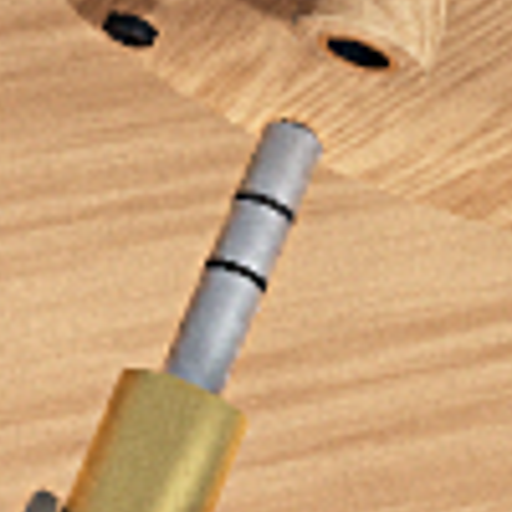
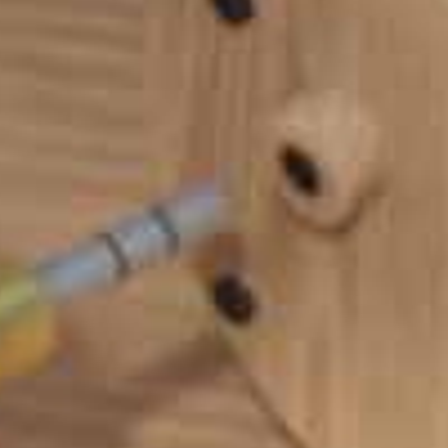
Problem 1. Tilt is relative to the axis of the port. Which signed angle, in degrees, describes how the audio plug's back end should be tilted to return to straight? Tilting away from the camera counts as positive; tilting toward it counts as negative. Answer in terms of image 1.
+7°

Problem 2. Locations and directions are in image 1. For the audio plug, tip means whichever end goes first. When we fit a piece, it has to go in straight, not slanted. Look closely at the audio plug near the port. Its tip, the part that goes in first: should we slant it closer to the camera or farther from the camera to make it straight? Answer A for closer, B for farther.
A

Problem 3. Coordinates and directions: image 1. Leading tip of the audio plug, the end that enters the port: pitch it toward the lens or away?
Toward the lens

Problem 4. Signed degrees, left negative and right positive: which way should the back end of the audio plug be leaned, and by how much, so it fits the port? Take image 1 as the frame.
+2°

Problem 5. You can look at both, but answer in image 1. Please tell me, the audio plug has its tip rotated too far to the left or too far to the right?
Too far to the right.

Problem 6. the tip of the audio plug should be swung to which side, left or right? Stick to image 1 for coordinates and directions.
left

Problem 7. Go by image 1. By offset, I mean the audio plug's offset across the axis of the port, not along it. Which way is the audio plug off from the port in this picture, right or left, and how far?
Left, 2.9 mm

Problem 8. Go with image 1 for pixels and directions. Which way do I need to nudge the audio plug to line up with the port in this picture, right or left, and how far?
Right, 2.9 mm
